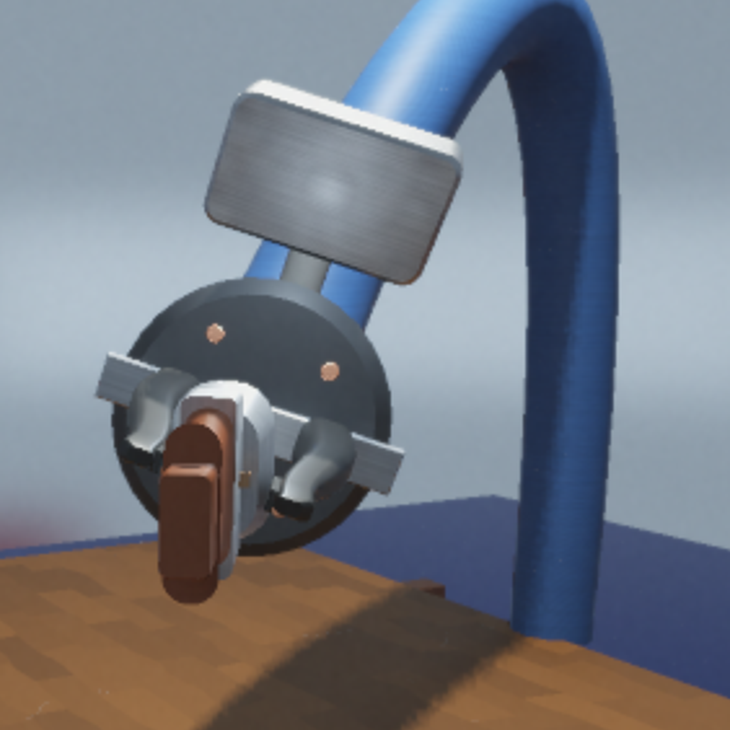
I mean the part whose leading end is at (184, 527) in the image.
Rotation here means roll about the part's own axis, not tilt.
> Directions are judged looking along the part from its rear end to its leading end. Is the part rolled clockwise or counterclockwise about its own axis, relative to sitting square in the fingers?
Clockwise
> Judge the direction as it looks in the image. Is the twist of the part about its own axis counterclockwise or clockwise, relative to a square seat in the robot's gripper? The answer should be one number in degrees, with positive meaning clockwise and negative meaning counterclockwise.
-17.4
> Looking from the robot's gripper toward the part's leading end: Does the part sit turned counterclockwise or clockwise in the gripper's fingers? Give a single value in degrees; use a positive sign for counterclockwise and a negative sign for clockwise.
-17.4
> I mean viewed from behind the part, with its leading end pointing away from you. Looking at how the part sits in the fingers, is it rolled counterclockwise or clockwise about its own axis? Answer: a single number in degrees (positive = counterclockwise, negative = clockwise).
-17.4
